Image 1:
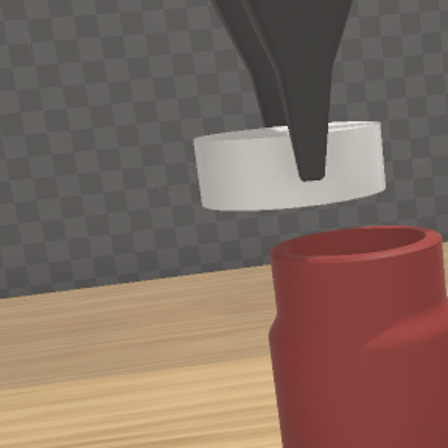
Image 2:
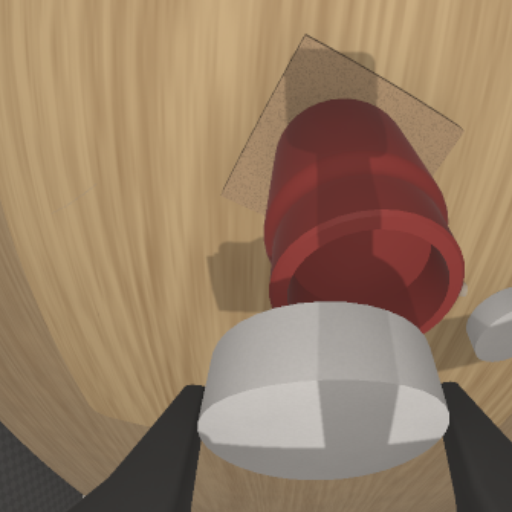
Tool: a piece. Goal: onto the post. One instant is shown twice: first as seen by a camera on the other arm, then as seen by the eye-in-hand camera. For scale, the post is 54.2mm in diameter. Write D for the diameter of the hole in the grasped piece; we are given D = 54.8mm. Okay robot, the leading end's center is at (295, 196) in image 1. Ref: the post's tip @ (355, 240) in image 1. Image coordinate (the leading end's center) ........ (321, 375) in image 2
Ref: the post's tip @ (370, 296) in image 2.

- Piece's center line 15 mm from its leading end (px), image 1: (289, 148)
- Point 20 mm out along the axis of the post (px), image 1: (349, 177)
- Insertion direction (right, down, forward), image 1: [0.08, 0.96, 0.26]
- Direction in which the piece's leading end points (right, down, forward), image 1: [0.08, 0.96, 0.25]
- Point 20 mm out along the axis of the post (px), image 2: (381, 355)
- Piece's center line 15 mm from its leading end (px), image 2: (323, 423)
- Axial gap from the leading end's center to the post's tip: 14.6 mm
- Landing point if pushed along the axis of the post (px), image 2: (319, 334)
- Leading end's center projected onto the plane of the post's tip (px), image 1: (300, 241)
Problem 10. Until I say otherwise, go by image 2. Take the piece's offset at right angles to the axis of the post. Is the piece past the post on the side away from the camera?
Yes
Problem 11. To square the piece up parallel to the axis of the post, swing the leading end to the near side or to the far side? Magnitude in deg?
0.4° to the near side
